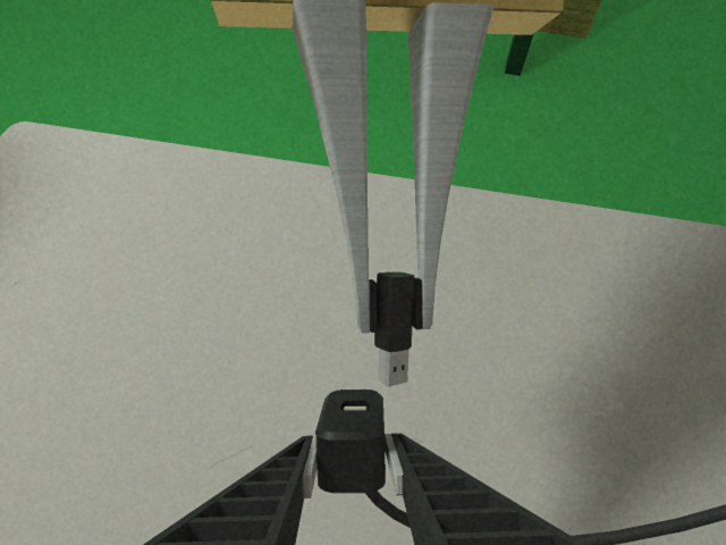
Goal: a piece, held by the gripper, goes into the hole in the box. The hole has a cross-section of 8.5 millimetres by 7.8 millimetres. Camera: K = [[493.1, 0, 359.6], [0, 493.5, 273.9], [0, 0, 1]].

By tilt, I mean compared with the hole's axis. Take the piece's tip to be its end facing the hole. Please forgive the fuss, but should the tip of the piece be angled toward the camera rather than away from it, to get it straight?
Yes
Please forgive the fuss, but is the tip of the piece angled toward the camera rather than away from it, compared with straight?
No
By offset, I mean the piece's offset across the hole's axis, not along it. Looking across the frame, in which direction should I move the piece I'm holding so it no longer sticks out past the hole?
To the left.
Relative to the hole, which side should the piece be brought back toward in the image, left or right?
Left
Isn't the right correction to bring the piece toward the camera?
Yes
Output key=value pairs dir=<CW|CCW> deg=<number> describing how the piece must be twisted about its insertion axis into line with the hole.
dir=CW deg=37
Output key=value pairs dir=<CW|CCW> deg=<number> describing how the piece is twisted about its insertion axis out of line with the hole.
dir=CCW deg=37
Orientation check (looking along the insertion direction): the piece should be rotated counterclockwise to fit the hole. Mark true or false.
False
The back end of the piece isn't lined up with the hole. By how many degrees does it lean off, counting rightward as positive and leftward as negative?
+3°
